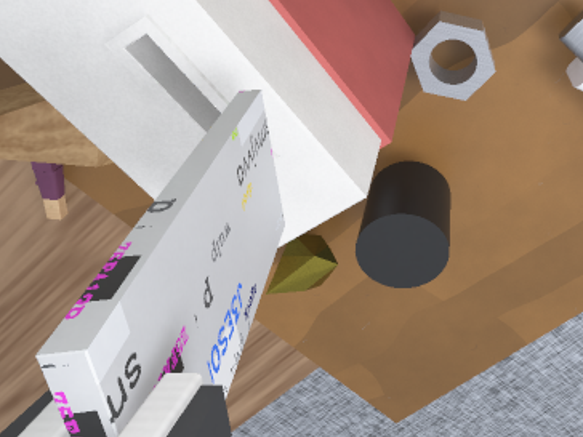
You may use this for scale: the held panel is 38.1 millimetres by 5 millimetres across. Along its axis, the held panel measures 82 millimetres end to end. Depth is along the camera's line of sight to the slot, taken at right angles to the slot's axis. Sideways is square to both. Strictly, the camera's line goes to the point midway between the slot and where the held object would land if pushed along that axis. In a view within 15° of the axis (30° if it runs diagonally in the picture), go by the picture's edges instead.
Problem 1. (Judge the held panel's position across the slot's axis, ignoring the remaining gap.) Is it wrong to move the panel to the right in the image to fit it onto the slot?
Yes
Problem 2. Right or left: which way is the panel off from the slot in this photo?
It's off to the right.
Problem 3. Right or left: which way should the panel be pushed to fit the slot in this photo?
It should be pushed to the left.
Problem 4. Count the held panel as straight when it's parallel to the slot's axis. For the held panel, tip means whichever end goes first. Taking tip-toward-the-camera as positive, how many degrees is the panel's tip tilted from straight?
-5 degrees
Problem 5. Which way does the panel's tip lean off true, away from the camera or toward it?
Away
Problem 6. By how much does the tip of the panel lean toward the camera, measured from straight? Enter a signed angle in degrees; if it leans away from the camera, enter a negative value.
-5°
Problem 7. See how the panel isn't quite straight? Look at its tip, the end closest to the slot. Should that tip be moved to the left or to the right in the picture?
Right
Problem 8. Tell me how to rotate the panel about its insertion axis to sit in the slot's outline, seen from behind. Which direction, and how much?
Counterclockwise, 31 degrees
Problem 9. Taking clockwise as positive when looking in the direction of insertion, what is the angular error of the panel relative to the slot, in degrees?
31°
